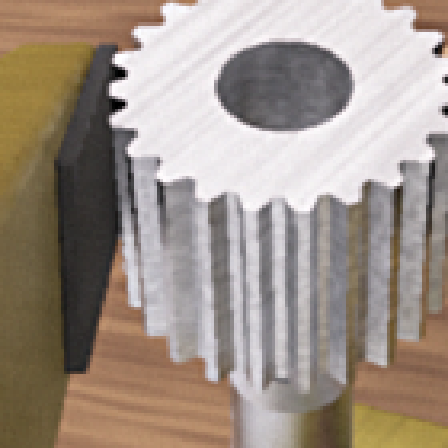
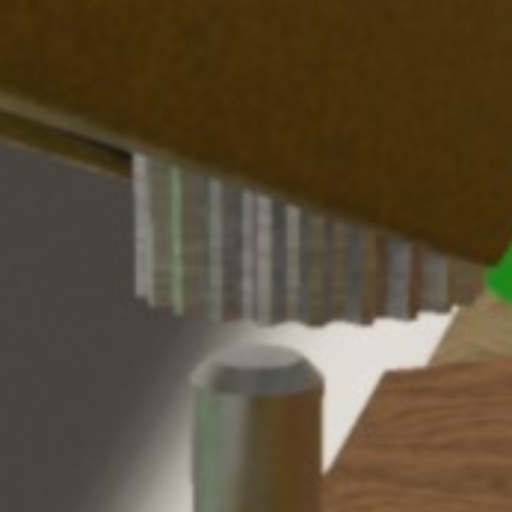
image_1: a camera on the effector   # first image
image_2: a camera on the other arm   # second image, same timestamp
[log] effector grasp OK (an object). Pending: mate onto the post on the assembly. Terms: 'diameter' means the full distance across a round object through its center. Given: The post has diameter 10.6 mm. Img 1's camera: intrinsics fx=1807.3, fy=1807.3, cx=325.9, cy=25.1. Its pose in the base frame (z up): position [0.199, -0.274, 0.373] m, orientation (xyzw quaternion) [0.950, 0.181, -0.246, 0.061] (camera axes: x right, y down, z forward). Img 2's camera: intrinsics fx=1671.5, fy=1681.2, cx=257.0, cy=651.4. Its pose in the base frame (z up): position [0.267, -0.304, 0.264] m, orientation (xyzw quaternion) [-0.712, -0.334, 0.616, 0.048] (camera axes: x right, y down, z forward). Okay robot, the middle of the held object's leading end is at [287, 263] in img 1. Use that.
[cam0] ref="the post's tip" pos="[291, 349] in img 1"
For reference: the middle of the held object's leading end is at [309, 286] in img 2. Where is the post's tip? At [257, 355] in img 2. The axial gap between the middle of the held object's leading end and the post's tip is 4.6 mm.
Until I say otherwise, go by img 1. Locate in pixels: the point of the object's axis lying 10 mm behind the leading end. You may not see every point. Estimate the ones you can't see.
[286, 178]
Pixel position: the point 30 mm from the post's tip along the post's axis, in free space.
[287, 78]
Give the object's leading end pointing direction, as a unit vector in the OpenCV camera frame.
[0.00, 0.77, 0.64]
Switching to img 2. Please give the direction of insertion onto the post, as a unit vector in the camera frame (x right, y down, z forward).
[0.00, 0.91, 0.42]
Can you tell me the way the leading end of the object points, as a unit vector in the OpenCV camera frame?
[0.00, 0.91, 0.42]
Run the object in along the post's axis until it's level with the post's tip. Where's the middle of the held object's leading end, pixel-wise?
[309, 344]
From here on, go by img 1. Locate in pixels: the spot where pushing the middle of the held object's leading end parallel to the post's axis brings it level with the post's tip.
[288, 300]
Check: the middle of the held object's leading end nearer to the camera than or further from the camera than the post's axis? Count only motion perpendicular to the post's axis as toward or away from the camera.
Further
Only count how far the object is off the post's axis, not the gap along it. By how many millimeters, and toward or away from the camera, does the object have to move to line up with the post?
5.4 mm toward the camera.
